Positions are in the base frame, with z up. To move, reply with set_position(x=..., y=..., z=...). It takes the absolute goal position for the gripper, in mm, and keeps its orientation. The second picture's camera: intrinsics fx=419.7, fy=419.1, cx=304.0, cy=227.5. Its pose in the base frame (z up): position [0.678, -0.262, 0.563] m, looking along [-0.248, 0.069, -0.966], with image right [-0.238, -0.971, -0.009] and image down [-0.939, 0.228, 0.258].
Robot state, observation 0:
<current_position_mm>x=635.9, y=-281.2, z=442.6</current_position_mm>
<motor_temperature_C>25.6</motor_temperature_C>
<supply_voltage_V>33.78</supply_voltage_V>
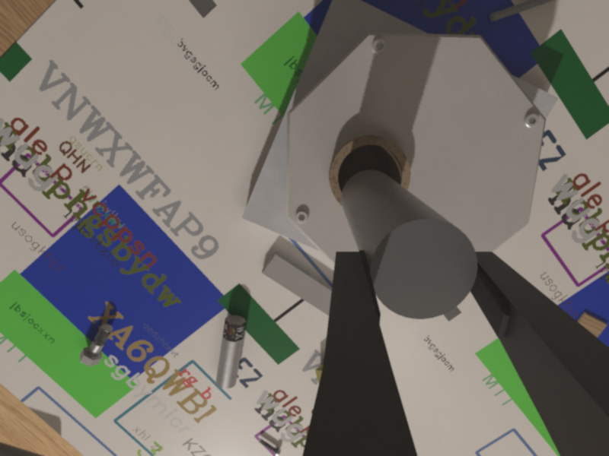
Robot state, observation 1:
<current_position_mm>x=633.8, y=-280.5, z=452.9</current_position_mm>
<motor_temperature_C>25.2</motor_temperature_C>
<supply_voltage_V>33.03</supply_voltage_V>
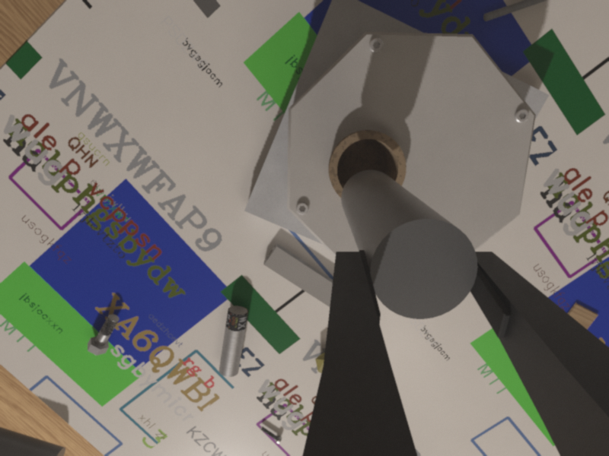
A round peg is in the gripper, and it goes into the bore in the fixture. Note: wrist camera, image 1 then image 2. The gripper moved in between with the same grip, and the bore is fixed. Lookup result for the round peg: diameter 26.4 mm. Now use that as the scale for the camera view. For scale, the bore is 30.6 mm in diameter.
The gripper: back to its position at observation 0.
set_position(x=635.9, y=-281.2, z=442.6)

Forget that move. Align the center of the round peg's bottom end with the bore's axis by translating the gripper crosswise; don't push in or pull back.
set_position(x=644.1, y=-284.2, z=452.9)
